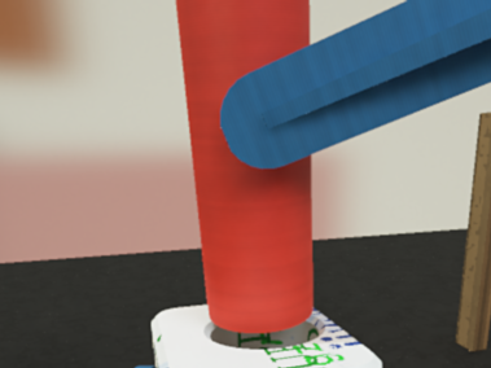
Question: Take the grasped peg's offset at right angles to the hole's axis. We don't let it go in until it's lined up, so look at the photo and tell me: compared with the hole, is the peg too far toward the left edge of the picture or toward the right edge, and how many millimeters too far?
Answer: Toward the left edge, 0.8 mm

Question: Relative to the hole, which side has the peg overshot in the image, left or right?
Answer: Left

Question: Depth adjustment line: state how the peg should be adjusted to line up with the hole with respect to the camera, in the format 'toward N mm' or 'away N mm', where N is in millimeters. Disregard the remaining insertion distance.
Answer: toward 6.0 mm

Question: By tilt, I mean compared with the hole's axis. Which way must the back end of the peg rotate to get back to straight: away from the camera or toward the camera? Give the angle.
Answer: Away from the camera, 7°
